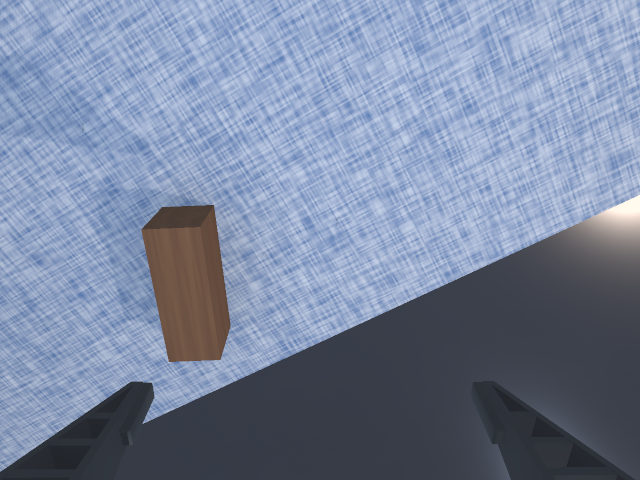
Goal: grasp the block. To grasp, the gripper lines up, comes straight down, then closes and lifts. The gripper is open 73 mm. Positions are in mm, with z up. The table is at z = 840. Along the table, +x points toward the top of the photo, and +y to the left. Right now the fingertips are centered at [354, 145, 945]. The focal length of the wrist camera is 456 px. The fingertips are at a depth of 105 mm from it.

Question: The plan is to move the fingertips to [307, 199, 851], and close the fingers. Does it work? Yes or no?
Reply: Yes

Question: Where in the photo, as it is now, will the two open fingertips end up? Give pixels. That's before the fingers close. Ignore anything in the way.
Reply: [117, 329] and [277, 329]

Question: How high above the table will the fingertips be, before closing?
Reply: 11 mm
